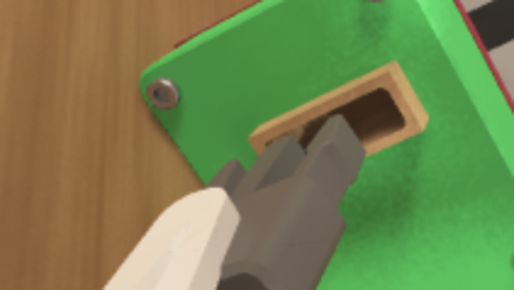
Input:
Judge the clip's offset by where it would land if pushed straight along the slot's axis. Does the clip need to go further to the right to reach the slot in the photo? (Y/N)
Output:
Y
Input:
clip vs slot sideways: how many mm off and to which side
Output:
1 mm, left
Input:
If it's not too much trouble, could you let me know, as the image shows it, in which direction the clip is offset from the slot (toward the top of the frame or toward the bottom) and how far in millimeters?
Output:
Toward the top of the frame, 4 mm
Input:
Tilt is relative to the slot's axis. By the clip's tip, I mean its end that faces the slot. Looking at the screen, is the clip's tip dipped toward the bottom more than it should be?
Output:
No
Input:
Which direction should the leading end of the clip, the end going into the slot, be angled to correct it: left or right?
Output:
left
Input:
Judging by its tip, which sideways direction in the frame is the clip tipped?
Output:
Right
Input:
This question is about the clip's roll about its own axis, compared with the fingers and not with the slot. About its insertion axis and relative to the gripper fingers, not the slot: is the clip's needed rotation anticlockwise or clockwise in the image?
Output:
clockwise
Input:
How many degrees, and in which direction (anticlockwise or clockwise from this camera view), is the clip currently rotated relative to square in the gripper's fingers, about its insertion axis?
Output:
10°, anticlockwise
